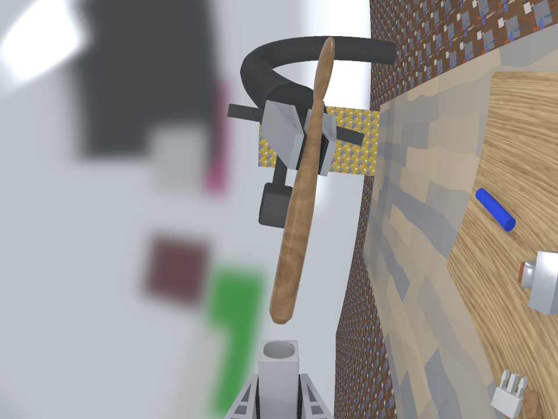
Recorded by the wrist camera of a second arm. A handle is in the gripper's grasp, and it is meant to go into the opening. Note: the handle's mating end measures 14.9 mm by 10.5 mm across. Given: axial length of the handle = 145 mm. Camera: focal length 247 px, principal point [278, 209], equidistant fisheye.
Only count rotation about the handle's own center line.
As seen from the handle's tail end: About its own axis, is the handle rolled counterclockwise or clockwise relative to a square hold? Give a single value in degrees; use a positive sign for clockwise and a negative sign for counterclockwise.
-2
